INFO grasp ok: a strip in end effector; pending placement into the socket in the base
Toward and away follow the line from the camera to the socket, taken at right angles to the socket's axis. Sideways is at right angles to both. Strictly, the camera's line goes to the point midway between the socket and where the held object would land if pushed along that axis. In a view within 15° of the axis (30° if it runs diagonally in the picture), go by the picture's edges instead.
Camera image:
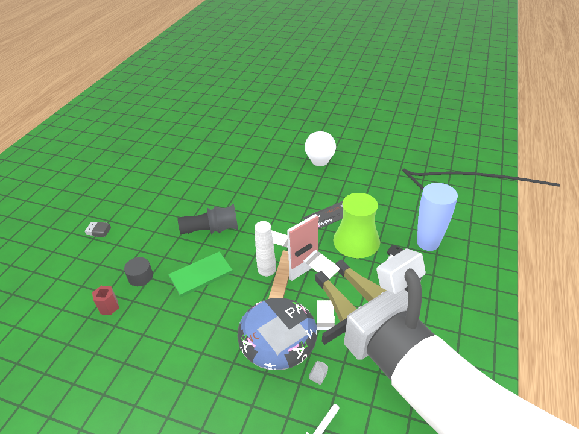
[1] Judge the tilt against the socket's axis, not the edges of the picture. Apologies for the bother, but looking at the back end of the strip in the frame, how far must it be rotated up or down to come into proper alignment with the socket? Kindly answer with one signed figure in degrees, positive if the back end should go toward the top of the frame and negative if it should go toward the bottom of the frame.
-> -3°

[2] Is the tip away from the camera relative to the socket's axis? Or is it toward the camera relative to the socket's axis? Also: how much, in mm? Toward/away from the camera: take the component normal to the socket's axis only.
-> Unclear from this view: somewhere between 4.0 mm toward and 7.0 mm away. I'd look again from closer, or from another side.

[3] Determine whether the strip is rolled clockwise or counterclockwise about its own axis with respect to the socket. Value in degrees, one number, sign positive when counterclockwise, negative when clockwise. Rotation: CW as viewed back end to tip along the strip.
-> 15

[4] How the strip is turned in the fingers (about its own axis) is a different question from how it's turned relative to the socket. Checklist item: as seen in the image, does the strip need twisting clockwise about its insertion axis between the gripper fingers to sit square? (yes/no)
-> Yes

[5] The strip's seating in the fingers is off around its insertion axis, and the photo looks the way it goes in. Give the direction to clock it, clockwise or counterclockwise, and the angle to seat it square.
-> clockwise, 15°
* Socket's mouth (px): [305, 251]
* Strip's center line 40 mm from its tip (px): [331, 272]
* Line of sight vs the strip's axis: 59 degrees
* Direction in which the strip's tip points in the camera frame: [-0.65, -0.48, 0.59]
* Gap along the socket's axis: 8.1 mm
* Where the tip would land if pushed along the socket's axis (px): [305, 251]
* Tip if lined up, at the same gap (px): [309, 254]
